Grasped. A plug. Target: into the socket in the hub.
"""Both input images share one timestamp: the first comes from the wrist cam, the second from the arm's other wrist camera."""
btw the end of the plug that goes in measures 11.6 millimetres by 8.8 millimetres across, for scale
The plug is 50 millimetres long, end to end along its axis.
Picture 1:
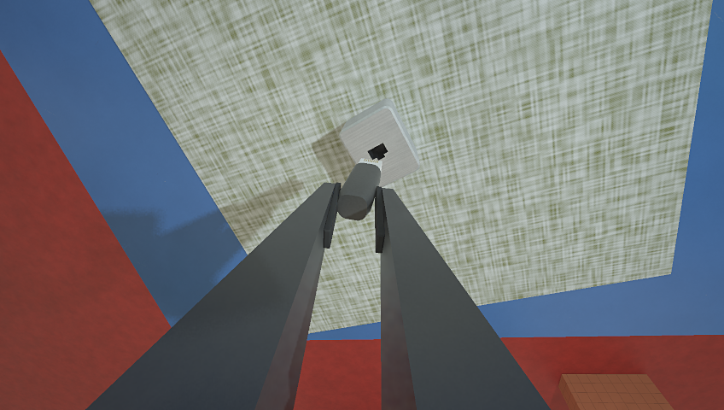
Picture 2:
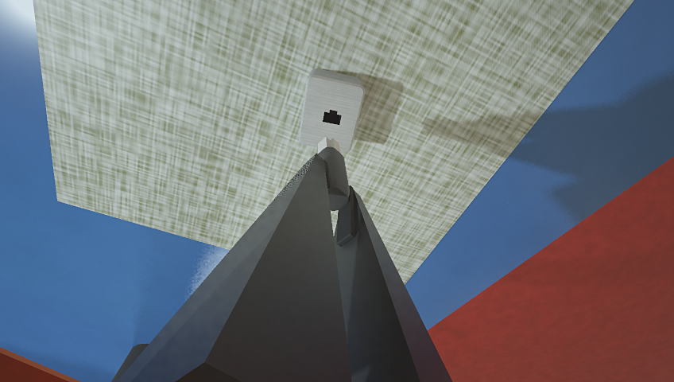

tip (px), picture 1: (371, 165)
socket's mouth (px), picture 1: (377, 151)
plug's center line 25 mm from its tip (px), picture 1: (363, 183)
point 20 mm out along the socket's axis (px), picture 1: (376, 161)
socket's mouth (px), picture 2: (332, 118)
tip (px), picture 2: (328, 146)
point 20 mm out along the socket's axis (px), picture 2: (331, 128)
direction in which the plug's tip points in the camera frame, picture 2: [-0.06, -0.58, 0.81]
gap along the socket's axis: 38.2 mm
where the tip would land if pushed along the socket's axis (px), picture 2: (329, 125)
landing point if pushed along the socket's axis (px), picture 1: (374, 144)

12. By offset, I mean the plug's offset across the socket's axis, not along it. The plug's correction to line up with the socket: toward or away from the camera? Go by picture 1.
Away

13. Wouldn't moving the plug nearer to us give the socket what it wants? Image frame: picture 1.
No

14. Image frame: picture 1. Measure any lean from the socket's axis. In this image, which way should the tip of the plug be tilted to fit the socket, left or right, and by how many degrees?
Left, 5 degrees

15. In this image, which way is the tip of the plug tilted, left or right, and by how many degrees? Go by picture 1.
Right, 5 degrees

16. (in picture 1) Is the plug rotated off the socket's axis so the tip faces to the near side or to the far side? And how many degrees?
0°

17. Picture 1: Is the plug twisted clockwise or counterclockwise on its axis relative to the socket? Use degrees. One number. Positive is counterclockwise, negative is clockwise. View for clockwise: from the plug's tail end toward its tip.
-35

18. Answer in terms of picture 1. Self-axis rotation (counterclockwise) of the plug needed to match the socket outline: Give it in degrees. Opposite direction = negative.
35

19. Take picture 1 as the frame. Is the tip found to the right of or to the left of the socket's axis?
left

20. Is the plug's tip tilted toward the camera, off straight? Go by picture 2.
Yes.

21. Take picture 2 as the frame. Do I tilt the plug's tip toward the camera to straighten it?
No.

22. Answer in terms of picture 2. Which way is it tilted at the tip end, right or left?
left
